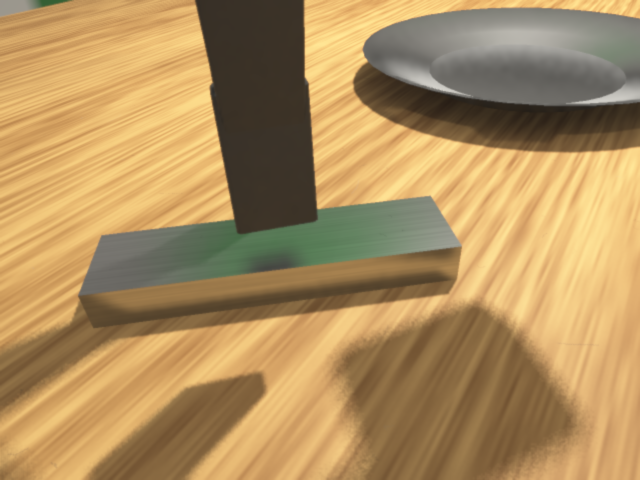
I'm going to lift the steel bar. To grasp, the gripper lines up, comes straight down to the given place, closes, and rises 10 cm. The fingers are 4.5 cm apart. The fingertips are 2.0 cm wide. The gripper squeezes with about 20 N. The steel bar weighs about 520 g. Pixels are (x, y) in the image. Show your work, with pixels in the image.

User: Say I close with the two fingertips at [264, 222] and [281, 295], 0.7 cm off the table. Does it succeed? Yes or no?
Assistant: Way in: clear.
The fingers overlap it by 0.8 cm from their tips.
Width at the pads: 3.5 cm
Once gripped, the pads press on it head-on.
Weight: about 520 g
Center of mass: [275, 256], 0.1 cm horizontally from the middle of where it's gripped
The pads can hold that.
Answer: Yes
